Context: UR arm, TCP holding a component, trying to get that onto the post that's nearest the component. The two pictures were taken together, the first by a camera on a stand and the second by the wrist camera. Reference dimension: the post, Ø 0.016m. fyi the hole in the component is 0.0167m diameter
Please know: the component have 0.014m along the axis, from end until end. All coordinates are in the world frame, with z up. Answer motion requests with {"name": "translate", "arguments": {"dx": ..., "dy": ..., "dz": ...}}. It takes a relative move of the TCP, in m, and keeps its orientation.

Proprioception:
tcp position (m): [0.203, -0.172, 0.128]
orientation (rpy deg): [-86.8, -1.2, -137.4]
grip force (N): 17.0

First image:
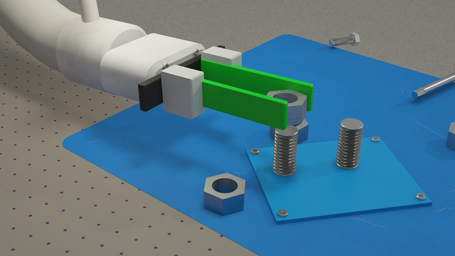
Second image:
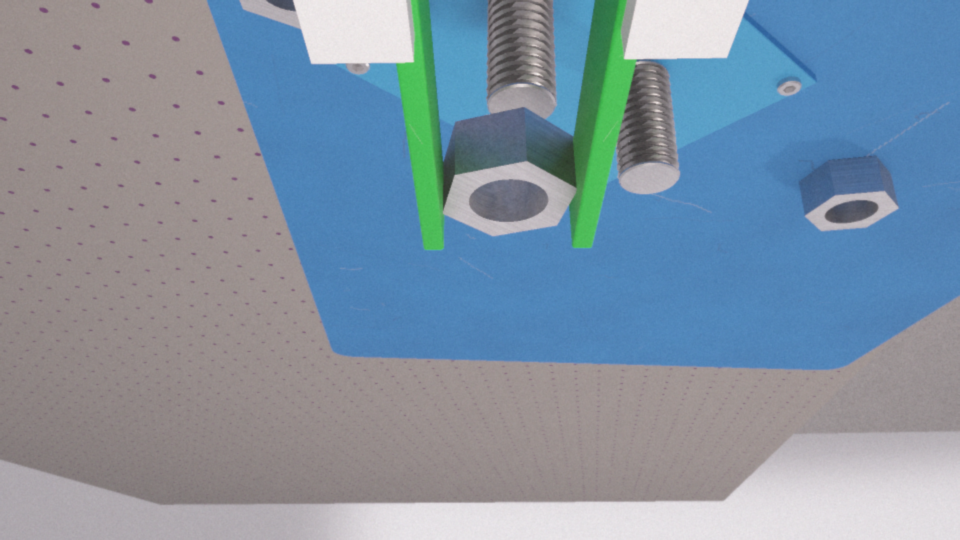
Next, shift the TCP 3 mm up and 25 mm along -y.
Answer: {"name": "translate", "arguments": {"dx": 0.000, "dy": -0.025, "dz": 0.003}}
